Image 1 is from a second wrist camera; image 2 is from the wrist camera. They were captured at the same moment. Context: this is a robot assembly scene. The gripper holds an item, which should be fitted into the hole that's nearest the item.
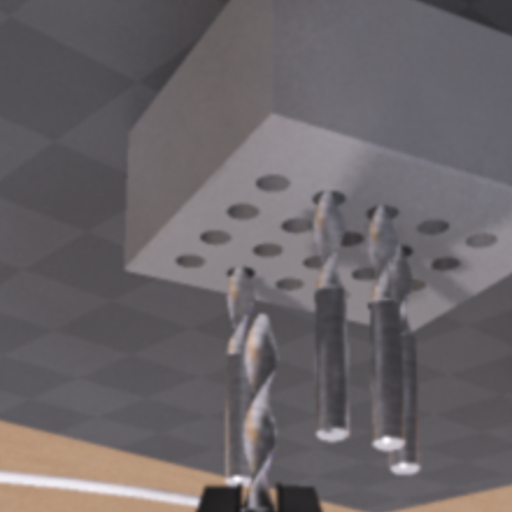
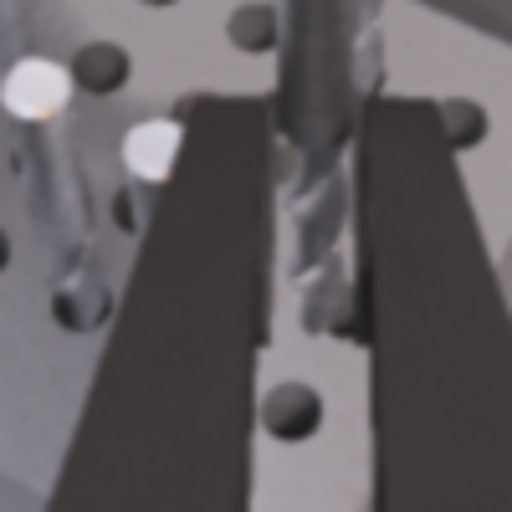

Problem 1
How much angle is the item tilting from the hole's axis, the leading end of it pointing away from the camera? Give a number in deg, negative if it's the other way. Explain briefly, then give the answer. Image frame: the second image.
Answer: Leading end at [310, 307]
30 mm back along its center line: [314, 129]
If it were straight, that would be at [309, 139]
The difference has a component of 9.8 px away from the camera
At about 12.83 px/mm, that's 9.8 / 12.83 = 0.8 mm
Its back end leans asin(0.8 / 30) = 2° that way, so its leading end points toward the camera
Answer: -2
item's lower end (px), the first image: [262, 320]
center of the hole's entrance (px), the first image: [273, 183]
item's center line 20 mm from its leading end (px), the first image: [260, 440]
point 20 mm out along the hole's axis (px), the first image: [273, 294]
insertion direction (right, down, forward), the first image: [0.01, -0.96, 0.28]
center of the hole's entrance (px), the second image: [291, 411]
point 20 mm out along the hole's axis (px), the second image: [289, 325]
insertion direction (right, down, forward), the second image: [0.02, 0.48, 0.88]
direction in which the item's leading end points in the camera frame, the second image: [0.01, 0.50, 0.87]
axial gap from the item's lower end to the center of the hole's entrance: 24.7 mm
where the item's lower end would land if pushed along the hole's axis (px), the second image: [311, 416]
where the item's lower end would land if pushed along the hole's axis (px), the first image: [262, 182]
